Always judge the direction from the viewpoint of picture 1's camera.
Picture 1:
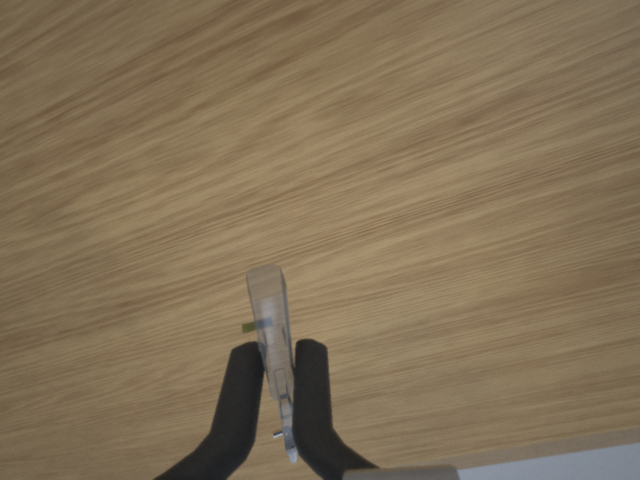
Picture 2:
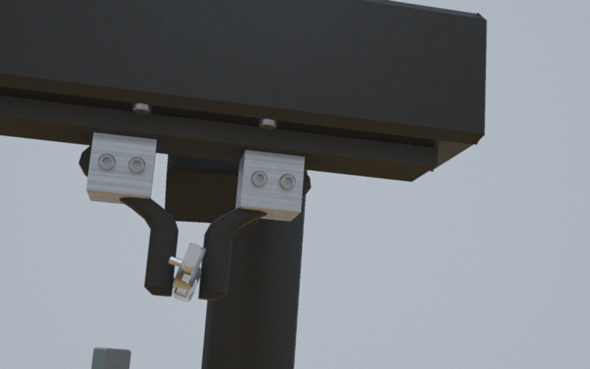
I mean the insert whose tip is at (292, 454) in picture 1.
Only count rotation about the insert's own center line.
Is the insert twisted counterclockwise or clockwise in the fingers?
Counterclockwise
